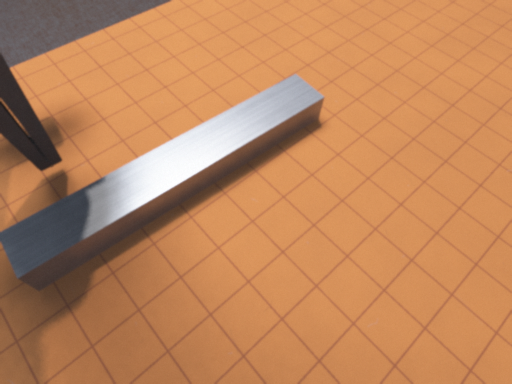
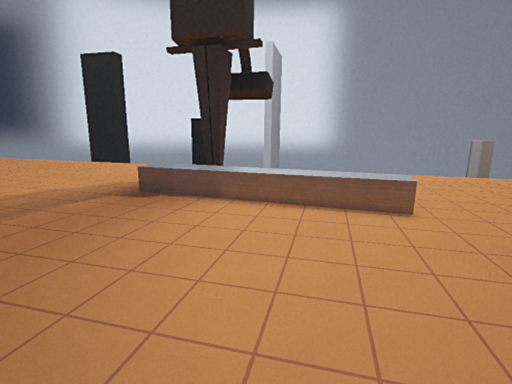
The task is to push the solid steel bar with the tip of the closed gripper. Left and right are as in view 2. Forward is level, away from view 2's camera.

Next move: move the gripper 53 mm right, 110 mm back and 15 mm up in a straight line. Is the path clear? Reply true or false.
false
